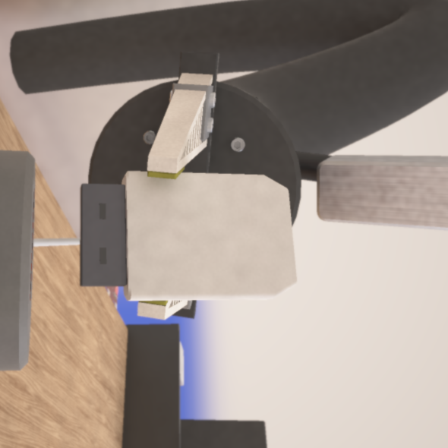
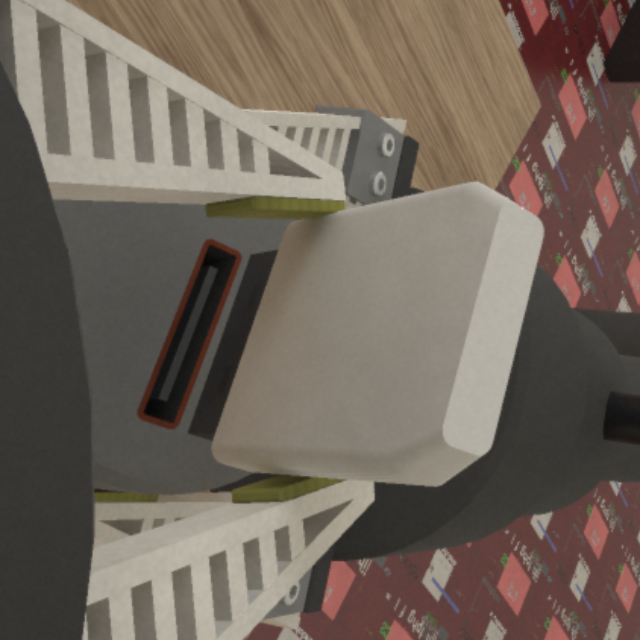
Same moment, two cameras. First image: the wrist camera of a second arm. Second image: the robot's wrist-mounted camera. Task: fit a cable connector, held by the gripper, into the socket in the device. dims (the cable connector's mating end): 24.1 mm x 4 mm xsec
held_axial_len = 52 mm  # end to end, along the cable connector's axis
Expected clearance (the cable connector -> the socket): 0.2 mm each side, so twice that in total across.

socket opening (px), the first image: (32, 243)
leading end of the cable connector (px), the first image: (80, 234)
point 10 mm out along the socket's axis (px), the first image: (74, 244)
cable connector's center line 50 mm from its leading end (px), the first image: (278, 236)
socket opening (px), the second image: (191, 331)
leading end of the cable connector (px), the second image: (233, 346)
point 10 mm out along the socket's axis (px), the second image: (228, 327)
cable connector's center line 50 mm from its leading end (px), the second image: (481, 326)
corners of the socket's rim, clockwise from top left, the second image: (209, 243), (236, 256), (173, 424), (142, 413)
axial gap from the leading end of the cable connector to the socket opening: 1.1 cm
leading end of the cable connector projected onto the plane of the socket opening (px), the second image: (191, 349)
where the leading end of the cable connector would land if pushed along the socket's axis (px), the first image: (32, 233)
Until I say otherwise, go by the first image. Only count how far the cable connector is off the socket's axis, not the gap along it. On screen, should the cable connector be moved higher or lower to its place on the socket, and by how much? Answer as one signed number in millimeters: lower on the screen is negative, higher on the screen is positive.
-2 mm
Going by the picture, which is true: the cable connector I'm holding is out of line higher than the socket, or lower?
higher
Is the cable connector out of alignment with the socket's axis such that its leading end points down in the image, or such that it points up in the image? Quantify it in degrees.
down, 1 degree
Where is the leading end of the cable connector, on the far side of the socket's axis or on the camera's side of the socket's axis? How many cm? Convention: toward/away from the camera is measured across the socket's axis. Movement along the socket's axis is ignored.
0.0 cm
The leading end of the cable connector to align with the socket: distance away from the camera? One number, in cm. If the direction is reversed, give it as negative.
0.0
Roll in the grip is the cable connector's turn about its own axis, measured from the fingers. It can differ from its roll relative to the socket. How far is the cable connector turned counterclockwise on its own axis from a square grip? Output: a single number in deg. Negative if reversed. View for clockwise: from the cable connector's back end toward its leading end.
-26
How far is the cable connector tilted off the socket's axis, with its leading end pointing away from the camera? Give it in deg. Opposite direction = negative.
-1
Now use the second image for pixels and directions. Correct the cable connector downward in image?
No
